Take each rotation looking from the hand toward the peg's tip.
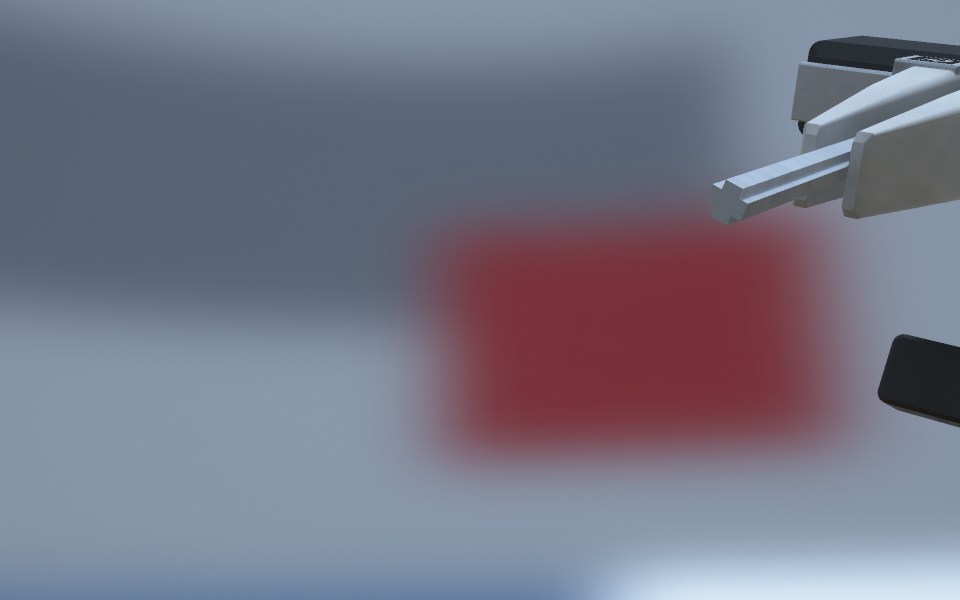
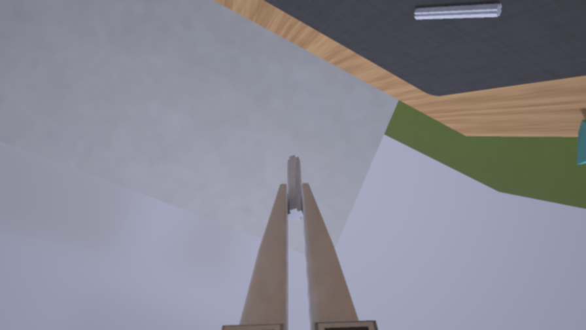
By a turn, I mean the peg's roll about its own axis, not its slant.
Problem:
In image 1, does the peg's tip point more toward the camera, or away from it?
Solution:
Toward
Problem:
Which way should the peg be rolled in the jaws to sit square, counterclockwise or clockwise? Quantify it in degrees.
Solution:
16.9° clockwise
